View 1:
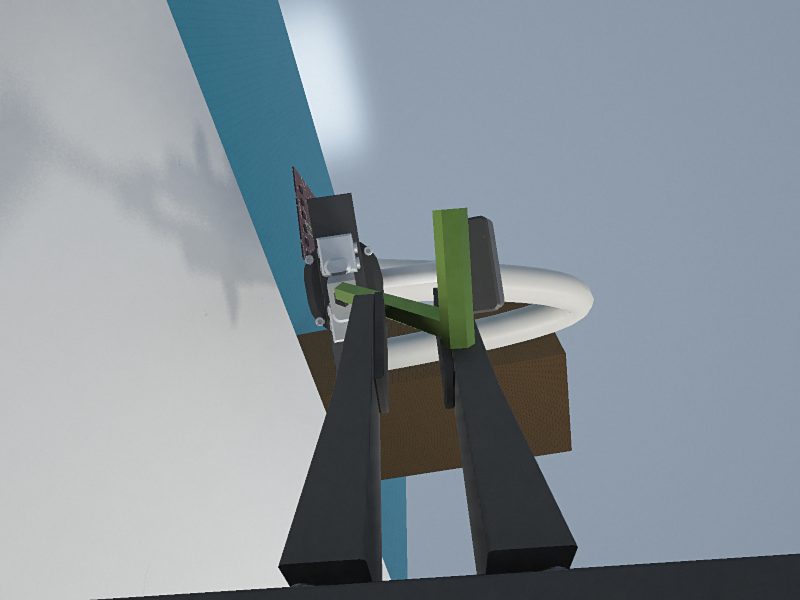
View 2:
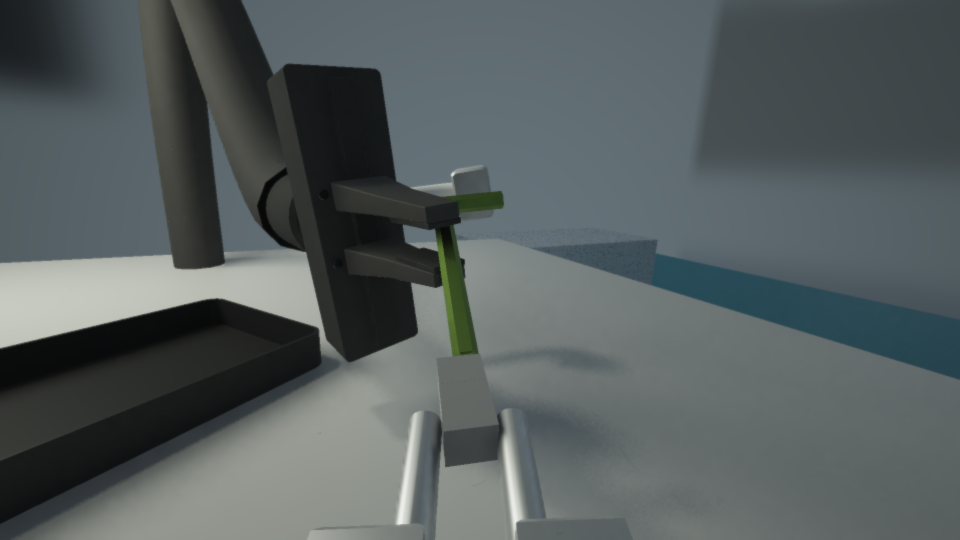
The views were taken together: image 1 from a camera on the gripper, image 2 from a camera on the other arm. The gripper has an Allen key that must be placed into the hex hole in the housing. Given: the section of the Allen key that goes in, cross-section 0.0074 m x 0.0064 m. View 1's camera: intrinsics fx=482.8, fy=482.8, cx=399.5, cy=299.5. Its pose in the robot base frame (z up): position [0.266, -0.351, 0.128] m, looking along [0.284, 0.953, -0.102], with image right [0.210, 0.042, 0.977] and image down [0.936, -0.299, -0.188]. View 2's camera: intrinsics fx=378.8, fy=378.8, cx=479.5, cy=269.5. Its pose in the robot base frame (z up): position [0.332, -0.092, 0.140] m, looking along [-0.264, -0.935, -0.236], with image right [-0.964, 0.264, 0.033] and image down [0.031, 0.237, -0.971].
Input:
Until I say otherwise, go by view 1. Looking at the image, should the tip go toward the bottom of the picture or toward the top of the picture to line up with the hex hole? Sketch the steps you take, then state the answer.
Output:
Tip at [343, 292], hex hole at [343, 297]
Gap along the axis ≈ 4.5 mm
Pushed straight in, it lands at [343, 290]
Its miss has a component of 7.0 px toward the top of the picture
Scale that way ≈ 2.69 px/mm
Offset = 7.0 / 2.69 = 2.6 mm
Answer: Down

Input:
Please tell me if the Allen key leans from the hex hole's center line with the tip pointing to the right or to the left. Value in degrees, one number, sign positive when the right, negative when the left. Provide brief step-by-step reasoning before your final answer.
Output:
Tip at [343, 292]
50 mm back along its center line: [407, 312]
If it were straight, that would be at [343, 322]
The difference has a component of 64.8 px to the right
At about 3.83 px/mm, that's 64.8 / 3.83 = 16.9 mm
Its rear end leans asin(16.9 / 50) = 20° that way, so its tip points to the left
Answer: -20

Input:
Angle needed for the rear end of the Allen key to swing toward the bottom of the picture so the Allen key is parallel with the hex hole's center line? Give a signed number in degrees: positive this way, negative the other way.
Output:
2
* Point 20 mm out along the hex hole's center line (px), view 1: [343, 307]
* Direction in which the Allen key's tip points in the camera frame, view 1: [-0.44, -0.12, 0.89]
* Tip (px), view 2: [466, 359]
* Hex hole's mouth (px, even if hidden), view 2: [458, 371]
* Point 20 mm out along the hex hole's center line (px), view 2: [451, 330]
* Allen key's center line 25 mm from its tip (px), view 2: [455, 293]
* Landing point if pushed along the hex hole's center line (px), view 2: [468, 369]
